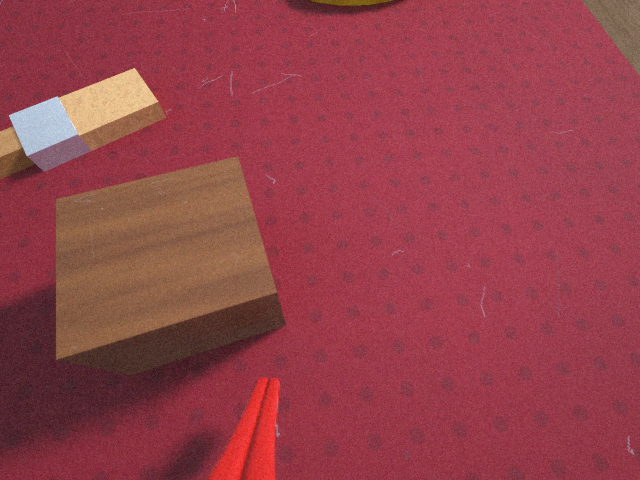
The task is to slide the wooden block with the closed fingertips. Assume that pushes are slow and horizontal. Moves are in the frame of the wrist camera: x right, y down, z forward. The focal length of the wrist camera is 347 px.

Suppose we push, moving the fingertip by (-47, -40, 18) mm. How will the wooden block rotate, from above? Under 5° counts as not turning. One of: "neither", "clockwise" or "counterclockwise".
clockwise

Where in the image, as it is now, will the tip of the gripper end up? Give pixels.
(160, 270)

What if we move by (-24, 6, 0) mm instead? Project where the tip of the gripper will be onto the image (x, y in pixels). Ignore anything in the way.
(201, 404)

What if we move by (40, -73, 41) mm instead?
(366, 195)

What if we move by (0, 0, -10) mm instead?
(264, 399)

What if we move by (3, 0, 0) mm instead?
(277, 386)
